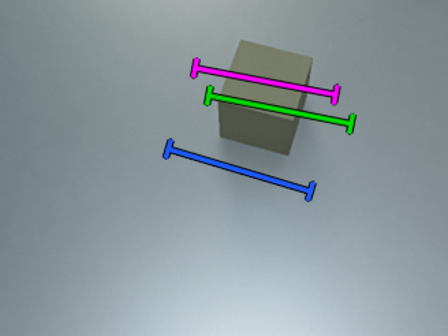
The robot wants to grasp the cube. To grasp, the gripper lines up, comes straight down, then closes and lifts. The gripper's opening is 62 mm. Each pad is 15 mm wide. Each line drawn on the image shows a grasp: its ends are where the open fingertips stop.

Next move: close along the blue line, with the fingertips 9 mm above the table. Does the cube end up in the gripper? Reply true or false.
false
